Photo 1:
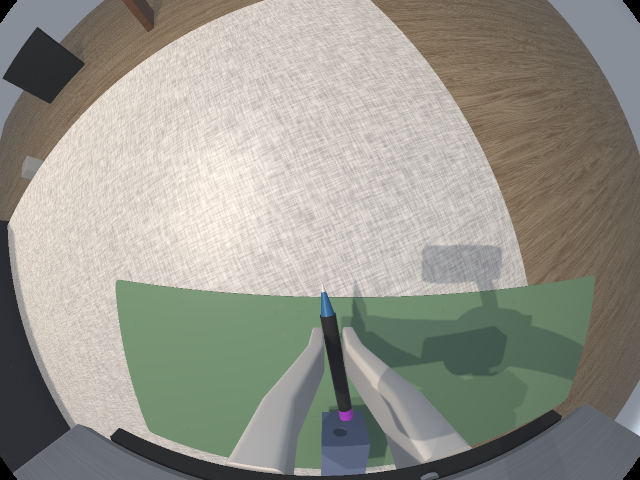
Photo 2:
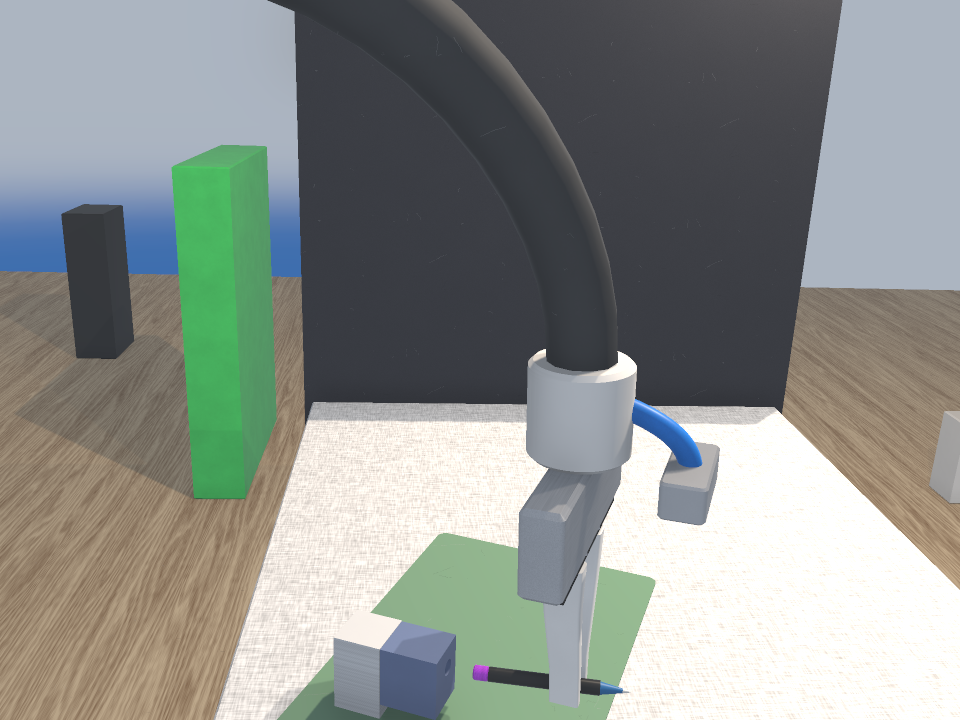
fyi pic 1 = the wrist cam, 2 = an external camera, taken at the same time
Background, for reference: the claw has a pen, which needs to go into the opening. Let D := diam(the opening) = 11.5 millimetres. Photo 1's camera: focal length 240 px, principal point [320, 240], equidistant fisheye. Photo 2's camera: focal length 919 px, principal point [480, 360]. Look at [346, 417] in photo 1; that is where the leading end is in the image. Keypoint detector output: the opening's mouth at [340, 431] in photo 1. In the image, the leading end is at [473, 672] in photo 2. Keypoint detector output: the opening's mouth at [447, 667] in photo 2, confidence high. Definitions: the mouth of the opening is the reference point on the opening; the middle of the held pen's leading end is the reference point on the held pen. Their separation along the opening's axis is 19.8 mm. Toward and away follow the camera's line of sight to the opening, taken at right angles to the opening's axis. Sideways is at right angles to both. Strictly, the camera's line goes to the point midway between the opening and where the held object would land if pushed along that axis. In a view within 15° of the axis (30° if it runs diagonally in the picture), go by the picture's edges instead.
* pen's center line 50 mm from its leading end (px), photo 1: [336, 362]
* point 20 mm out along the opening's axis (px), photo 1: [341, 414]
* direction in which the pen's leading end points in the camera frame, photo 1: [0.17, 0.98, -0.01]
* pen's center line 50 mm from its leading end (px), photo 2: [548, 681]
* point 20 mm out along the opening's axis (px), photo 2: [475, 674]
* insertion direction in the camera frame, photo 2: [-0.94, -0.14, 0.31]
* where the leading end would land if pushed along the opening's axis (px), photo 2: [446, 665]
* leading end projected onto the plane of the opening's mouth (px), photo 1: [345, 435]
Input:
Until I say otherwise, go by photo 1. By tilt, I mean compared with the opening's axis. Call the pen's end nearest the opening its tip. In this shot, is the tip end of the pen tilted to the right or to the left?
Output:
It's tilted to the right.
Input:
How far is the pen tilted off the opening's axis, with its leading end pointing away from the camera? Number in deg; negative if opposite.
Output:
2
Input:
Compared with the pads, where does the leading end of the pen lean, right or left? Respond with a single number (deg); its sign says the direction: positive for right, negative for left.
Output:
10
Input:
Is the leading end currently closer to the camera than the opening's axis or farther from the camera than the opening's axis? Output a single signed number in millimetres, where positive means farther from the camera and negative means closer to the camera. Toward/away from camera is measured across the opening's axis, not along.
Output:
-4.0
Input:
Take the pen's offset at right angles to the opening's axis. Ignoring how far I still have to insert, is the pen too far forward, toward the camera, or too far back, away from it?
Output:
It's too far forward.
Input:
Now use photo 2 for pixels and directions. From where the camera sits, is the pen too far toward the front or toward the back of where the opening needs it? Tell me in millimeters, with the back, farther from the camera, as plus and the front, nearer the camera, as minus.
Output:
-5.7 mm
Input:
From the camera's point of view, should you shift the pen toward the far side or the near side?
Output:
The far side
